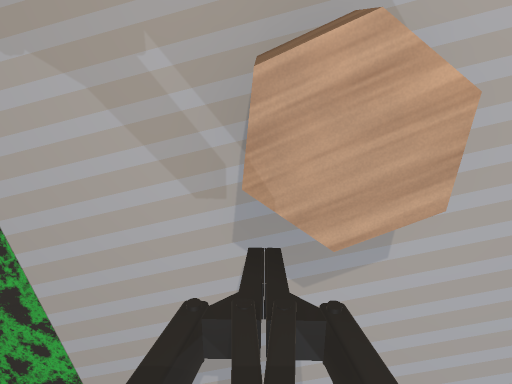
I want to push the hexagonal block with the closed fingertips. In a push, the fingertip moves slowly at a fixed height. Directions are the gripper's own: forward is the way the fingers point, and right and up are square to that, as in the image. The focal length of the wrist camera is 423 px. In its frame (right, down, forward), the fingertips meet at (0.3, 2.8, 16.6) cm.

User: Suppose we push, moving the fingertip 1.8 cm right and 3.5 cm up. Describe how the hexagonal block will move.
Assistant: It slides along with almost no turn.

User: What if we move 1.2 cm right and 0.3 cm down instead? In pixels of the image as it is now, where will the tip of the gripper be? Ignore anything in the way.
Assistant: (295, 272)

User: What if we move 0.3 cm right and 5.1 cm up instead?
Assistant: (273, 138)

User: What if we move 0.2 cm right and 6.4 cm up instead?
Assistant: (271, 100)
